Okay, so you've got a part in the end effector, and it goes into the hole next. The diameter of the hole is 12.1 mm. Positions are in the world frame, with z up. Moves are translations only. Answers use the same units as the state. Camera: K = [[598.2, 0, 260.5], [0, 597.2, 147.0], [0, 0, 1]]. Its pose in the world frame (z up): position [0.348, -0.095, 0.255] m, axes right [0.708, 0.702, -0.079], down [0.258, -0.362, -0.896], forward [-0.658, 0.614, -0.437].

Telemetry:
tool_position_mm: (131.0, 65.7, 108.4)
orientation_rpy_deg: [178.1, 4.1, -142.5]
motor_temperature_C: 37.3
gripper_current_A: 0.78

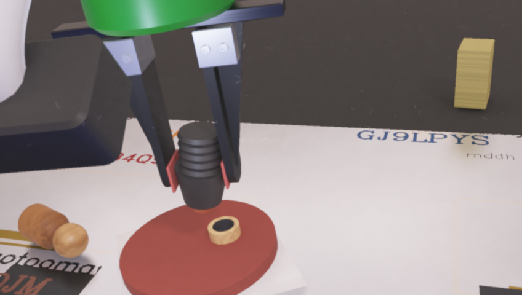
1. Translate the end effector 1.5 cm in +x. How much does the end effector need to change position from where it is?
(15.0, 0.0, 0.0)
